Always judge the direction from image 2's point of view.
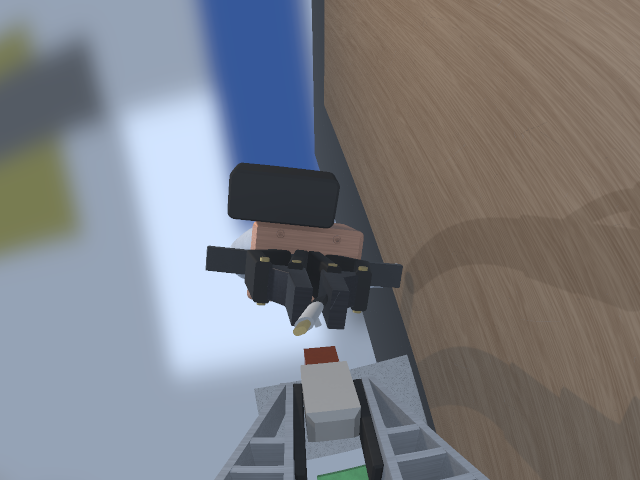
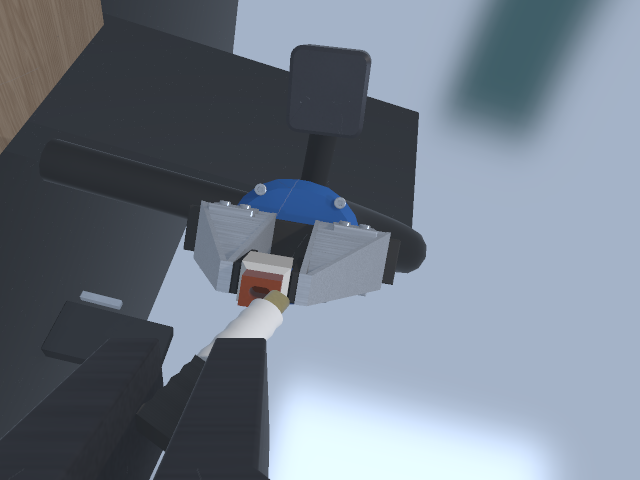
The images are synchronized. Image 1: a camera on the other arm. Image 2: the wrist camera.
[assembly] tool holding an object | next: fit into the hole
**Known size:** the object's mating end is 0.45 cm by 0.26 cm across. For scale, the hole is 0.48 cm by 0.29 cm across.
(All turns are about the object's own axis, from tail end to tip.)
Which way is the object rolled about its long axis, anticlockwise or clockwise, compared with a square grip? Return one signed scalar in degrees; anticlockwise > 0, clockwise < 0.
-31

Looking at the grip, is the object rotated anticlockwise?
no
